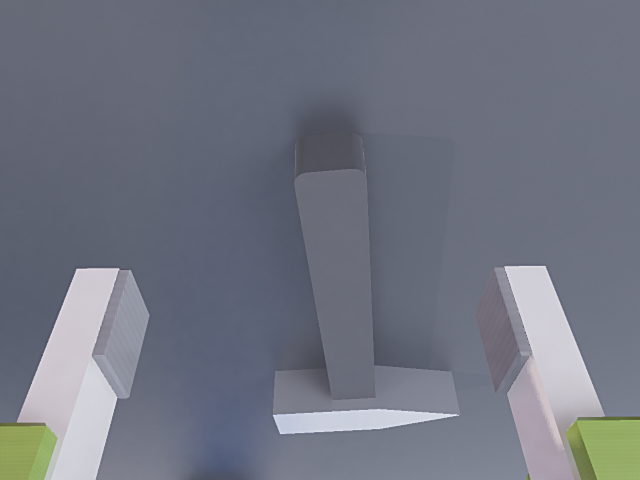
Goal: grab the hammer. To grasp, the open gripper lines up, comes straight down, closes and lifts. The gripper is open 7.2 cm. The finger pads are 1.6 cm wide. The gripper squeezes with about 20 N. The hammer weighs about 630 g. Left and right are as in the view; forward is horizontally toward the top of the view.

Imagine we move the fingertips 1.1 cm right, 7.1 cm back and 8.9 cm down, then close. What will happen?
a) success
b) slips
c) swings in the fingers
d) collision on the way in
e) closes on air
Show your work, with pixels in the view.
Open fingertips: [254, 224] and [423, 223]
Their height above the table: 0.6 cm
Way in: clear.
The fingers overlap it by 1.5 cm from their tips.
Width at the pads: 2.7 cm
Once gripped, the pads press on it about 5° from head-on.
Weight: about 630 g
Center of mass: [347, 391], 14.1 cm horizontally from the middle of where it's gripped
That's more twist than the pads can resist.
Answer: c

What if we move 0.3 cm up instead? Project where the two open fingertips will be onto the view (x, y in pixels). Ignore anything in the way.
[138, 302] and [485, 300]

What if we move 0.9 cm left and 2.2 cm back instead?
[126, 348] and [423, 345]
